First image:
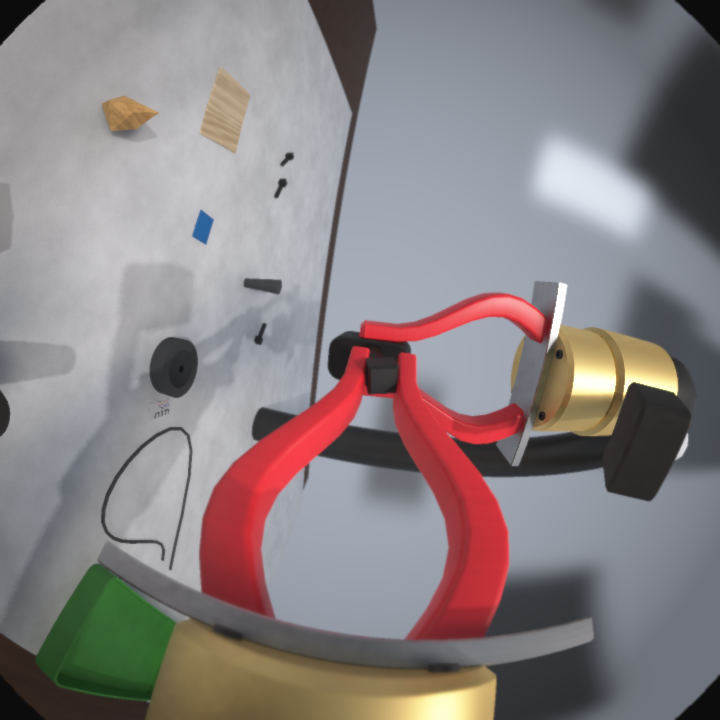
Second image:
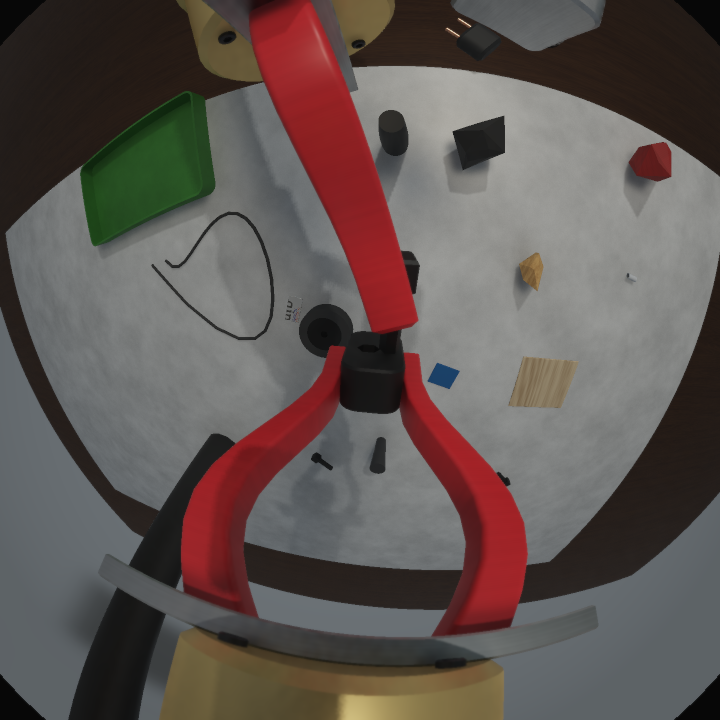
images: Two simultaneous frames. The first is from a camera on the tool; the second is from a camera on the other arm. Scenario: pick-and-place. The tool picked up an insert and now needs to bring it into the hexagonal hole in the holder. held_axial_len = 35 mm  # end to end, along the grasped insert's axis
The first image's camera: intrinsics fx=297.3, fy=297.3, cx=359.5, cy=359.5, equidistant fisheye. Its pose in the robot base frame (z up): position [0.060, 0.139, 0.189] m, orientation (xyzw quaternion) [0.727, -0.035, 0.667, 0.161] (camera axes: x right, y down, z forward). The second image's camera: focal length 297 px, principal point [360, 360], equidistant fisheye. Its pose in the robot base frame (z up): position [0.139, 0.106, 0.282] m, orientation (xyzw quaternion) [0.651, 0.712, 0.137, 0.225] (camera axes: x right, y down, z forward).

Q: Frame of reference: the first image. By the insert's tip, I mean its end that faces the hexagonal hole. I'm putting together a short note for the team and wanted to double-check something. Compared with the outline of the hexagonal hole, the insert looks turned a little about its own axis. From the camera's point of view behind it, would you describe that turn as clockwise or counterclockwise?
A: Counterclockwise

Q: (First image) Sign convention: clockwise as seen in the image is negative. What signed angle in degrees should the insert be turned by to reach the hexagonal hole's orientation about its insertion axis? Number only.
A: -7

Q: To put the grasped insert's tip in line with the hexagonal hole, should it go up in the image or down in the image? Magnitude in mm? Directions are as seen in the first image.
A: 7.1 mm down

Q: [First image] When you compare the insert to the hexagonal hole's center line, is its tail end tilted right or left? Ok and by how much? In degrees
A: 15° right

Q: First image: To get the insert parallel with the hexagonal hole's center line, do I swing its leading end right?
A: yes

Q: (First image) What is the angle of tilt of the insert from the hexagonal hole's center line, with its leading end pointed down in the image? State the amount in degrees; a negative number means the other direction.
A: -1

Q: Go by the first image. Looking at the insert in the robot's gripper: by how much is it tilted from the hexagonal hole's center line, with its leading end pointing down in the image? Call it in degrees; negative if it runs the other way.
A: -1

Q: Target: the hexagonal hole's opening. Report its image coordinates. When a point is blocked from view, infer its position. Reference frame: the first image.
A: [369, 368]

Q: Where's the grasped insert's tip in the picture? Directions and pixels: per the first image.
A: [372, 353]

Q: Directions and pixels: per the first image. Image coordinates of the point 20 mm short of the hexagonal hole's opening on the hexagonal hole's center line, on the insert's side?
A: [360, 382]

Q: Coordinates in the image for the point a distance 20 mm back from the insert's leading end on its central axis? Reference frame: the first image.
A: [377, 367]

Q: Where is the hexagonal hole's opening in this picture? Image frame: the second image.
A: [368, 348]

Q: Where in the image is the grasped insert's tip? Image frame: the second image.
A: [388, 348]

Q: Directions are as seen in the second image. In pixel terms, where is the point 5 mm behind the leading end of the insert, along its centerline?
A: [390, 337]

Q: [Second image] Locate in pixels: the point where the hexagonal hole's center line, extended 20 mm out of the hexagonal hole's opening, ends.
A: [373, 294]

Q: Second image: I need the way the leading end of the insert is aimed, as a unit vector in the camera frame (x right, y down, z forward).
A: [-0.05, 0.77, 0.64]

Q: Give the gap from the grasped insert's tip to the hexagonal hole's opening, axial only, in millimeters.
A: 1.0

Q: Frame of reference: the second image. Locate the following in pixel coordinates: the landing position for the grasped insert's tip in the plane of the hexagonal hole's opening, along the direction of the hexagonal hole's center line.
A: [388, 351]

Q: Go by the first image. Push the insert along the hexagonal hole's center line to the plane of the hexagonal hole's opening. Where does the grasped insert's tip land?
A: [372, 353]

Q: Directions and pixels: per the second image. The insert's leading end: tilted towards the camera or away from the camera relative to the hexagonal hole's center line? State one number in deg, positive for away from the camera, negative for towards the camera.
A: 16

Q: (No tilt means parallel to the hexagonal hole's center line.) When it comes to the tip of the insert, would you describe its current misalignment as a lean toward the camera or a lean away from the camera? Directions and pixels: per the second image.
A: Away

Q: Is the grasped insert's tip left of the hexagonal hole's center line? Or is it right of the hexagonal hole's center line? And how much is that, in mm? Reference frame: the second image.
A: 7.3 mm right

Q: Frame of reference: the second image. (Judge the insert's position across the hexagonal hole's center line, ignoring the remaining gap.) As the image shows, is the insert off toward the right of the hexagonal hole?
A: Yes
